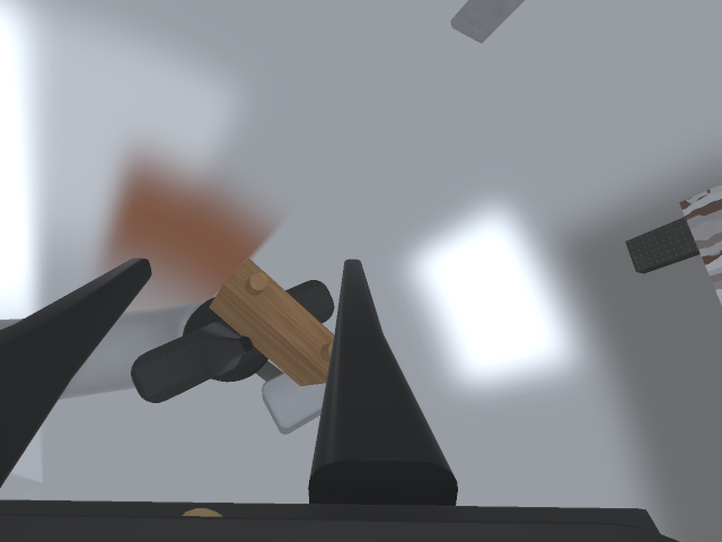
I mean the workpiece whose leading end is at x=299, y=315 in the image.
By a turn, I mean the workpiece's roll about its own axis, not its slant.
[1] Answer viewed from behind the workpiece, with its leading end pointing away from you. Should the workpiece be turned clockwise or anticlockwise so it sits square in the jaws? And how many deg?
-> anticlockwise, 23.5 degrees

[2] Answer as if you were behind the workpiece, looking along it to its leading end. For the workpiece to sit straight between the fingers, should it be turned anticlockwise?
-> yes
